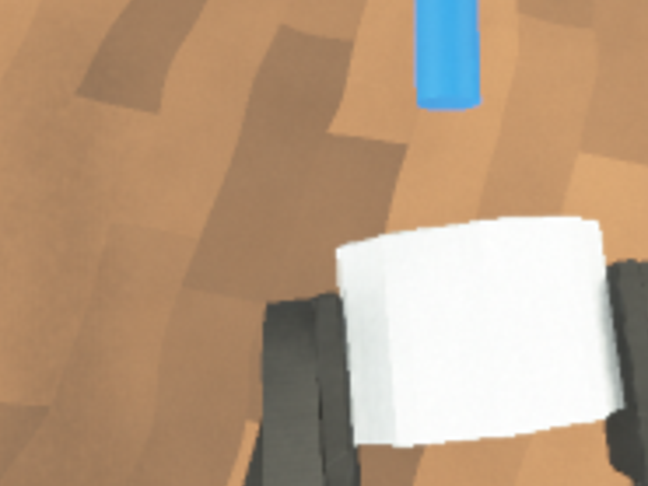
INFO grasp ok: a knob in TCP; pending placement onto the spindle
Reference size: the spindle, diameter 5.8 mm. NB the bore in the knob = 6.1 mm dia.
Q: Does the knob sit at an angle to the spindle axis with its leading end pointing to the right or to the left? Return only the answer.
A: Left

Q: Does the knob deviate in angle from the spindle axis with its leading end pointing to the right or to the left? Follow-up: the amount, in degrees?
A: Left, 5°

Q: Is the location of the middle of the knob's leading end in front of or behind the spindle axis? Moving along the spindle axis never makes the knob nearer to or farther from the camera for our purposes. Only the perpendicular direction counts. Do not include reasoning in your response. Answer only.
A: Behind

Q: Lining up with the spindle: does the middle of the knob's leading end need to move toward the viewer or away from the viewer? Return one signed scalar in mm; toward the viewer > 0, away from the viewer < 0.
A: 4.1

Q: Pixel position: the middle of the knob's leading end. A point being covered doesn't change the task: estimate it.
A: (467, 235)

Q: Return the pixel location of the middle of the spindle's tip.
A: (448, 103)

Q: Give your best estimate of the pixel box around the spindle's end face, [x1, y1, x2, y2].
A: [416, 96, 480, 110]

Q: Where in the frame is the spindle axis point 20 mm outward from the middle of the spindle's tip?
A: (452, 337)

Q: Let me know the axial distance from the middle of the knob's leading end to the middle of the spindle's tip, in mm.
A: 11.3 mm

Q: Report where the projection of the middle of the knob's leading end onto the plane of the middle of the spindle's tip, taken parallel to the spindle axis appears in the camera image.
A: (465, 113)

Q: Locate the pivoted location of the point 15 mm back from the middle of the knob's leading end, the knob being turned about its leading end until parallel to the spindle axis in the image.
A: (471, 414)
